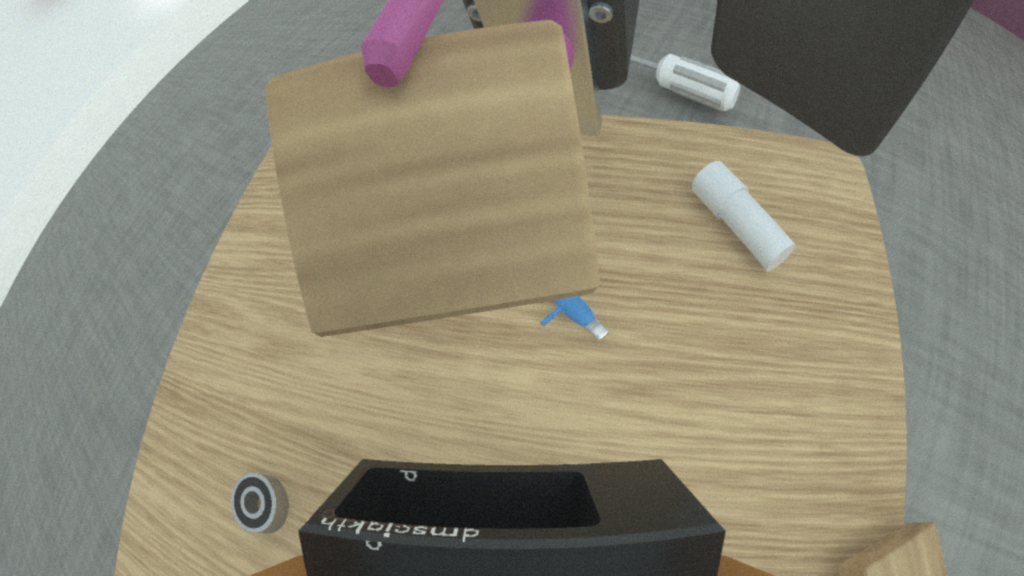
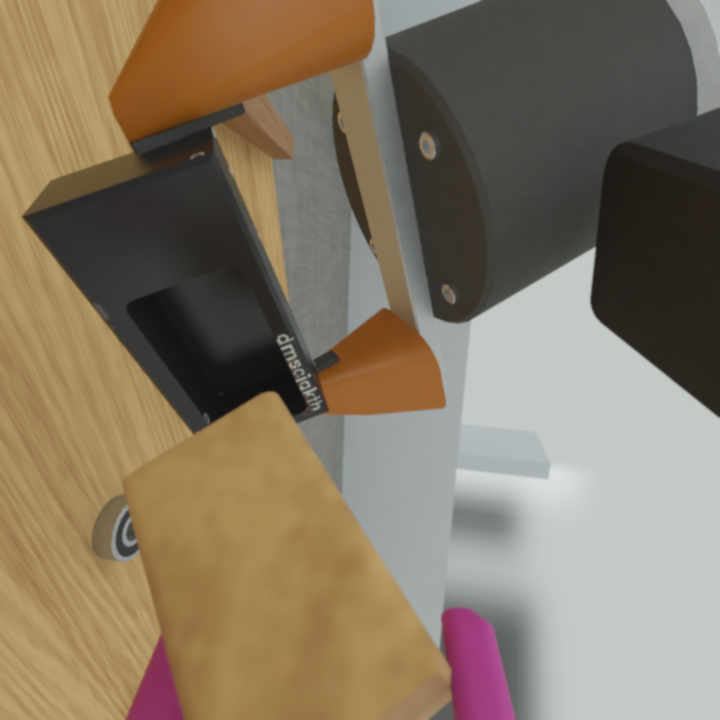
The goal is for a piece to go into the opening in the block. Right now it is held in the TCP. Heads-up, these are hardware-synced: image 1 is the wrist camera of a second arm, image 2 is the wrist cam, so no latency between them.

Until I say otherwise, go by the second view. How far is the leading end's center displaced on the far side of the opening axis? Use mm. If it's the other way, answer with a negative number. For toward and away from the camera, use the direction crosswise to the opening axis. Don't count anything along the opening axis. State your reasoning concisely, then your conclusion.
The second view: leading end at (257, 491), opening at (229, 364)
The first view: leading end at (456, 298), opening at (468, 496)
Let g be the gap along the axis, d the offset away from the second view's camera, and s the offset to the right in the second view
s ≈ 2.4 mm
In the second view it looks 19.3 mm out along the axis: 0.6 g + 0.8 d - 0.02 s = 19.3
In the first view it looks 27.6 mm out along the axis: 0.9 g + 0.19 d - 0.39 s = 27.6
Solving: g = 31.6 mm, d = 0.5 mm
So: 0.5
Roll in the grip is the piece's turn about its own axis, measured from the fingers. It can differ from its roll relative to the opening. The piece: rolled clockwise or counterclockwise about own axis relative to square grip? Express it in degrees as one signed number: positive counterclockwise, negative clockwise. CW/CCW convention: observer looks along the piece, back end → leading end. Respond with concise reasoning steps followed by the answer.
Across its leading end, its midline runs from (201, 528) to (309, 457)
Square in the fingers, that would run from (196, 522) to (312, 464)
So it's rolled about 13° counterclockwise
So: 13
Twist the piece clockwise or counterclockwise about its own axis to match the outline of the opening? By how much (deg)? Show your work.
Across its leading end, its midline runs from (201, 528) to (309, 457)
Matched to the opening, that would run from (200, 527) to (310, 458)
So it's rolled about 2° counterclockwise
So: clockwise, 2°
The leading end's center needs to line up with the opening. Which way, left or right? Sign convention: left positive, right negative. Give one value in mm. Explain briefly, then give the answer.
Leading end at (257, 491), opening at (229, 364)
Gap along the axis ≈ 31.6 mm
Pushed straight in, it lands at (242, 365)
Its miss has a component of 12.6 px right
Scale that way ≈ 5.2 px/mm
Offset = 12.6 / 5.2 = 2.4 mm
So: 2.4
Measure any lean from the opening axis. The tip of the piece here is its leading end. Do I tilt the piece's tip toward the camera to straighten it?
No.
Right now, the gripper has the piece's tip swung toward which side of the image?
Left
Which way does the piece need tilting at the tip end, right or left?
Right
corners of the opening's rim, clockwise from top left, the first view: (370, 466), (581, 470), (603, 525), (329, 516)
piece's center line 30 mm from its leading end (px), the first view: (420, 90)
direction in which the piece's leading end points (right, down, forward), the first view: [0.15, 0.96, 0.23]
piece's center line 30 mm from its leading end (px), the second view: (359, 699)
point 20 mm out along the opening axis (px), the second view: (235, 436)
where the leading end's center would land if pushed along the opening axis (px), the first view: (460, 501)
